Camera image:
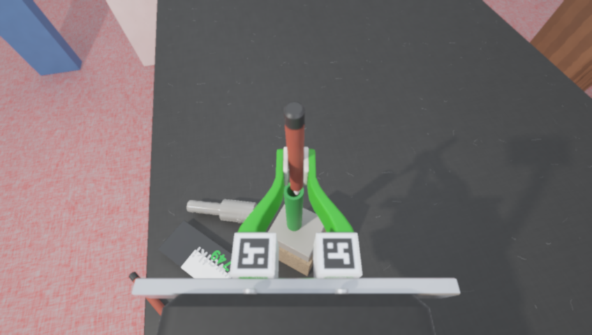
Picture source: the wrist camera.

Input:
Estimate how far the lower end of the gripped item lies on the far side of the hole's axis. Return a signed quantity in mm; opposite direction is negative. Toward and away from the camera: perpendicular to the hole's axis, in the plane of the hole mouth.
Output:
-6
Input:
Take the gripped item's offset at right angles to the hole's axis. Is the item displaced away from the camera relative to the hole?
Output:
No
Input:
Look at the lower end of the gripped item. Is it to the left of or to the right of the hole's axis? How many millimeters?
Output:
2 mm right
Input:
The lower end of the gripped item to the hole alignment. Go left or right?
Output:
Left
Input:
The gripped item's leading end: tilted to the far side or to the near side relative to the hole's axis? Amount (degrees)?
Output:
5.0° to the far side
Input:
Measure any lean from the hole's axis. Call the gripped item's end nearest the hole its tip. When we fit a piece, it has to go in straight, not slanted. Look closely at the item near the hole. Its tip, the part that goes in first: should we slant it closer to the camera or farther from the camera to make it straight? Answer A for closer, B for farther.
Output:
A
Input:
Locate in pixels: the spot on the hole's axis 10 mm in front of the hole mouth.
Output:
(293, 184)
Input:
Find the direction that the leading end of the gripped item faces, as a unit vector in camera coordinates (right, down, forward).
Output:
[0.02, 0.44, 0.90]
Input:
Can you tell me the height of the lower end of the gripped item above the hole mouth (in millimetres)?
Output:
6
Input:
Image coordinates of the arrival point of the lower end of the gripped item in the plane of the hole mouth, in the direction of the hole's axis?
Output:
(297, 198)
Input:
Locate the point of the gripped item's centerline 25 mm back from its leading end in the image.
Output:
(296, 181)
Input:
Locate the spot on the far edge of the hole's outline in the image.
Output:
(293, 184)
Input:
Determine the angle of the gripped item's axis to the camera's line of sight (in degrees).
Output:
19.9
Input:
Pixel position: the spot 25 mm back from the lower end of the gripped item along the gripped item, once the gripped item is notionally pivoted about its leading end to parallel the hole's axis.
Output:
(297, 178)
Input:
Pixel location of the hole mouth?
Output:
(293, 190)
